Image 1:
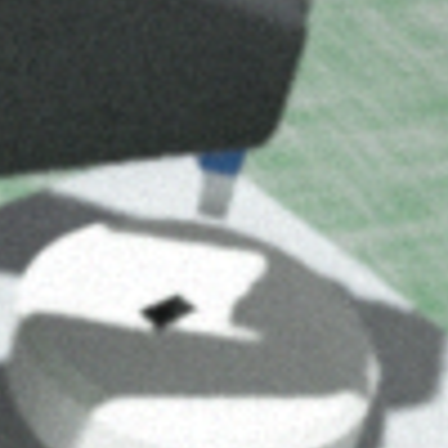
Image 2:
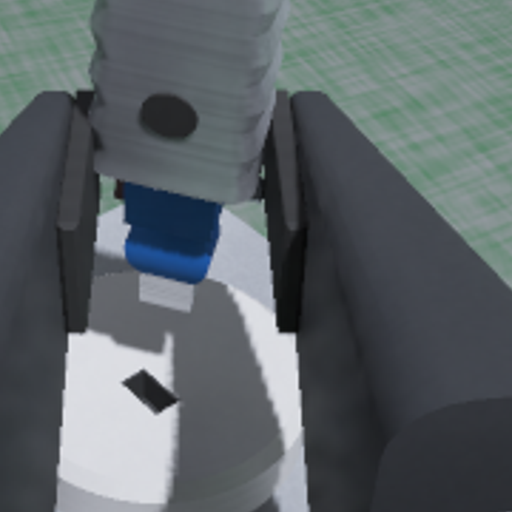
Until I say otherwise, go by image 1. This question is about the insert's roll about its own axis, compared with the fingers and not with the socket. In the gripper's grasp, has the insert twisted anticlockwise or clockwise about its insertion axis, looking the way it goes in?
Clockwise
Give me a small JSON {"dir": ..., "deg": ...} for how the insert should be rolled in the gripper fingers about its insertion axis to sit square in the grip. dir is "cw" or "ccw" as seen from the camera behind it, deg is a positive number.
{"dir": "ccw", "deg": 15}
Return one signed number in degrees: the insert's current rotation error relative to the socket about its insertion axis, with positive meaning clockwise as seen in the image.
-34
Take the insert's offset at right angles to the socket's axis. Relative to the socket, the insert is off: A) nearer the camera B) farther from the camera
A
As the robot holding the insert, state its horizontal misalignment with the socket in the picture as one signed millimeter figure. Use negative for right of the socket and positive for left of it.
-1.9 mm
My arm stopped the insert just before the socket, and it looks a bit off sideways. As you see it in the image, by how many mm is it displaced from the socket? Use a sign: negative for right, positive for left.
-1.9 mm
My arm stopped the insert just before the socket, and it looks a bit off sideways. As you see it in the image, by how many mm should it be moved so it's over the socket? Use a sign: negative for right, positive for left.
+1.9 mm
